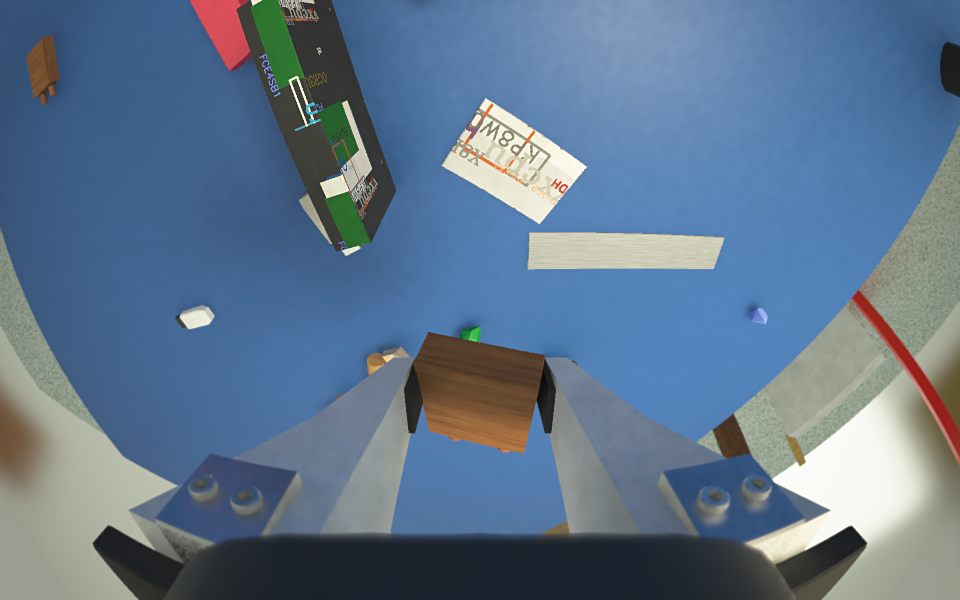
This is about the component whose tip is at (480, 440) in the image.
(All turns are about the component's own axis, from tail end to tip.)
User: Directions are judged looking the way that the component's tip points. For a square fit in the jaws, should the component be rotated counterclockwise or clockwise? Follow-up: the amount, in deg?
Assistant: counterclockwise, 15°
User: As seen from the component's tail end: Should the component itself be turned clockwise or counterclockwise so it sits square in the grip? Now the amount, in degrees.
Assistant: counterclockwise, 15°
